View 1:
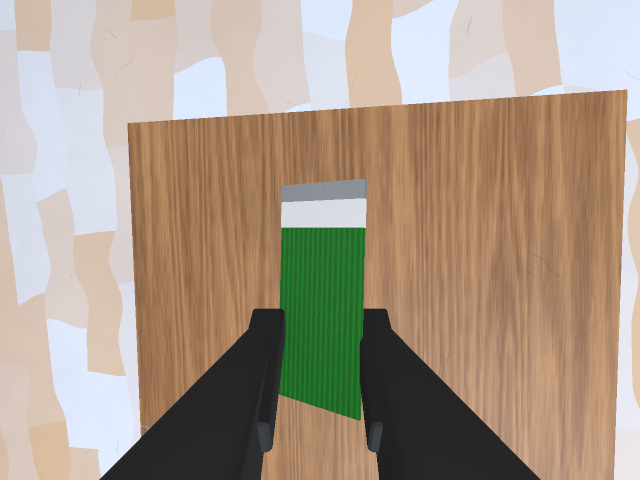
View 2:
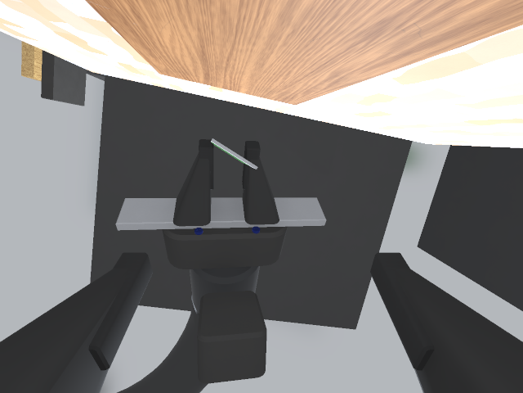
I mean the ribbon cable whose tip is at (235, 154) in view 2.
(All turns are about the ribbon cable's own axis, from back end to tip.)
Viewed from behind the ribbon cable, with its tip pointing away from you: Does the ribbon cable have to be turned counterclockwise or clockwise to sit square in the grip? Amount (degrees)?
Clockwise, 31°

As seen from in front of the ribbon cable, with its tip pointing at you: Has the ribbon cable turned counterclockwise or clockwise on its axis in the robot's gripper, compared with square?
Clockwise

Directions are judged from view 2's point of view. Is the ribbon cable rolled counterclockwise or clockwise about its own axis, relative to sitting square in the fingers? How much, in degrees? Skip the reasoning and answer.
Clockwise, 31°

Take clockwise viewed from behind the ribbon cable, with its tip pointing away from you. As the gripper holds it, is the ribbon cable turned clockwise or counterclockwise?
Counterclockwise
